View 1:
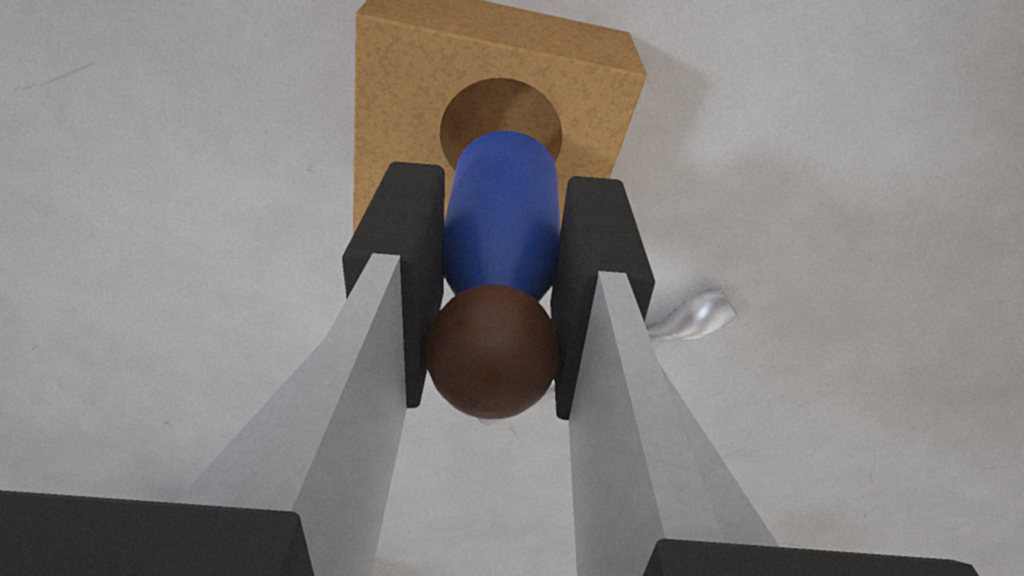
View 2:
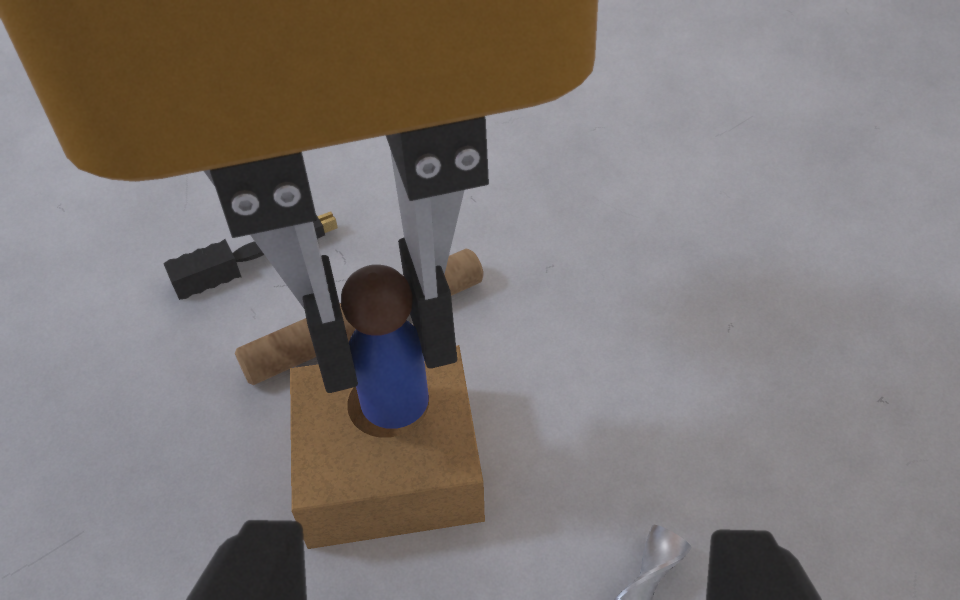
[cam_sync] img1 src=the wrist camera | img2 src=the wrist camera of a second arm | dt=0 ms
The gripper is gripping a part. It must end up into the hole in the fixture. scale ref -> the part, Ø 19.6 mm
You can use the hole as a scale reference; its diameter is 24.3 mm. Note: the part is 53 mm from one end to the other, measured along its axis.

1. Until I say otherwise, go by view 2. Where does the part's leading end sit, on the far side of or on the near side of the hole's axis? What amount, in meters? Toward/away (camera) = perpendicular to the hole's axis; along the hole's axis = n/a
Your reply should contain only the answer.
Near side, 0.0043 m
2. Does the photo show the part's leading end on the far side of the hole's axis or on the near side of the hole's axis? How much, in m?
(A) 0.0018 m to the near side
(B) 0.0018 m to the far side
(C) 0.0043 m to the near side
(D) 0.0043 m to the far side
C
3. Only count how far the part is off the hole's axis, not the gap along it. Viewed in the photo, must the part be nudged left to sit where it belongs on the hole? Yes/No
Yes
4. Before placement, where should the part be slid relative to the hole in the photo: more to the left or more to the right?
It should be slid more to the left.
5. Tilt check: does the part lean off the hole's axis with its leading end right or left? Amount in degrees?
0°
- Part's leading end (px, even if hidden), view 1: x=506, y=176
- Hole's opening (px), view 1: x=500, y=138
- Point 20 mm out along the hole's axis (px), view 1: x=495, y=192
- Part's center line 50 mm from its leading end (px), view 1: x=490, y=383
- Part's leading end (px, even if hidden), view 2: x=394, y=400
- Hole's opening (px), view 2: x=388, y=402
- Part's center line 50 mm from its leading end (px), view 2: x=374, y=285
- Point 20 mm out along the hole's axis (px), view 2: x=380, y=362
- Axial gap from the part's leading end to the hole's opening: 0.0068 m
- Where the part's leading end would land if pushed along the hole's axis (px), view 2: x=397, y=412
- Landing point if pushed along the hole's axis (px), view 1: x=507, y=159
